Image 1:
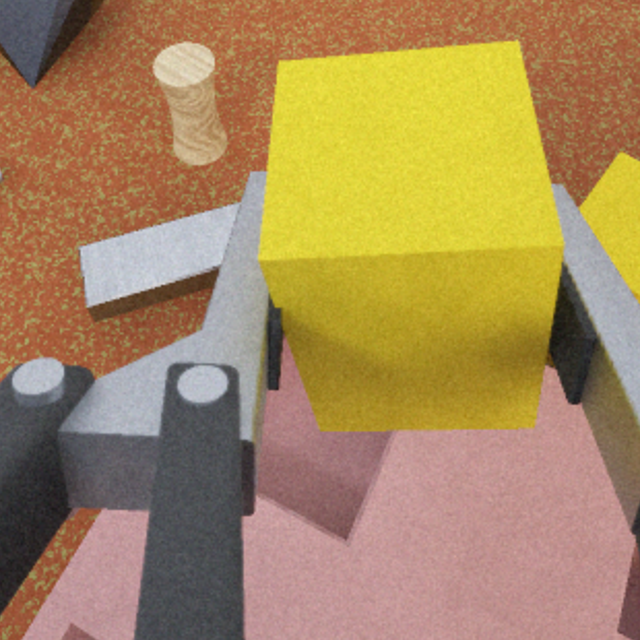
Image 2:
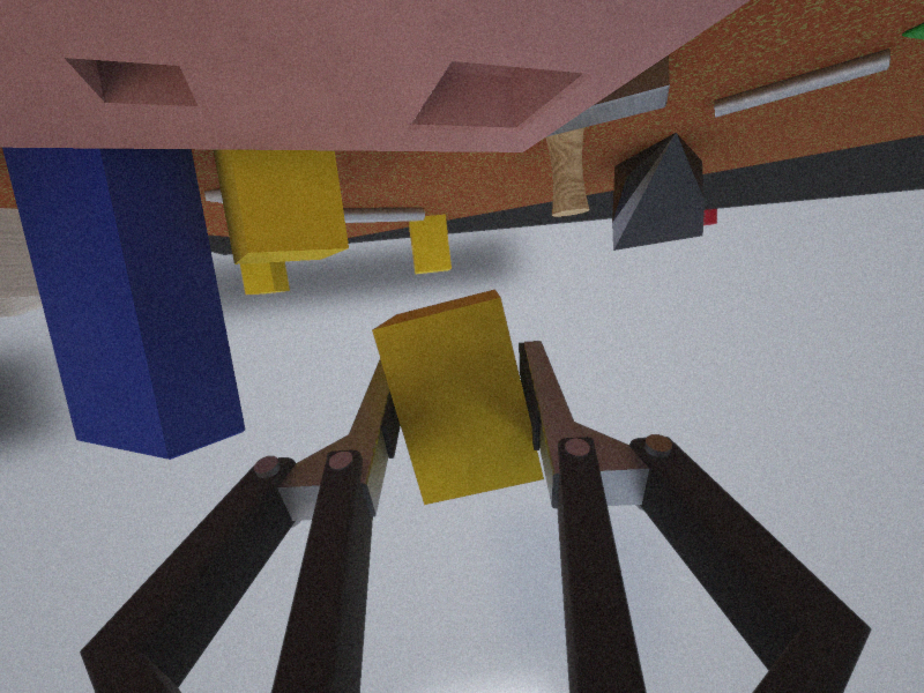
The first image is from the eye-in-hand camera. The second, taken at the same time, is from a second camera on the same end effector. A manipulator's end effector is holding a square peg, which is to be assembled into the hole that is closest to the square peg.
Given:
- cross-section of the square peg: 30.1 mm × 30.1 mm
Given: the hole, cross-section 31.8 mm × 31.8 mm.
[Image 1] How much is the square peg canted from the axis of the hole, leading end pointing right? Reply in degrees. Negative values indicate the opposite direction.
8

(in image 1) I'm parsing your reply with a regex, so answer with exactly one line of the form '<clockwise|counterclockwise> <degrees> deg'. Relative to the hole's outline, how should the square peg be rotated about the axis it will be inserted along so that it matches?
clockwise 25 deg

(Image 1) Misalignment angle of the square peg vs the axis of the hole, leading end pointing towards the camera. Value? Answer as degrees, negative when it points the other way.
2
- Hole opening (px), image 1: x=309, y=423
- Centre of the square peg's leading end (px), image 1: x=419, y=332
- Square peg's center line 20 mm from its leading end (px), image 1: x=412, y=262
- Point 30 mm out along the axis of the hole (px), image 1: x=305, y=365
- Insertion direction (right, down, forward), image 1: [0.02, 0.64, 0.76]
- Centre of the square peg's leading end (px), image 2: x=441, y=307
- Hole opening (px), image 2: x=491, y=104
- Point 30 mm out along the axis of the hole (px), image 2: x=503, y=230
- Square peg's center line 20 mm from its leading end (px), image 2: x=460, y=379
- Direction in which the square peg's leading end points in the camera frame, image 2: [-0.25, -0.95, -0.18]
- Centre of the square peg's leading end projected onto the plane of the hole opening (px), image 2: x=417, y=112
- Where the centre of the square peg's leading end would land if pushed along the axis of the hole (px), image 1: x=397, y=433
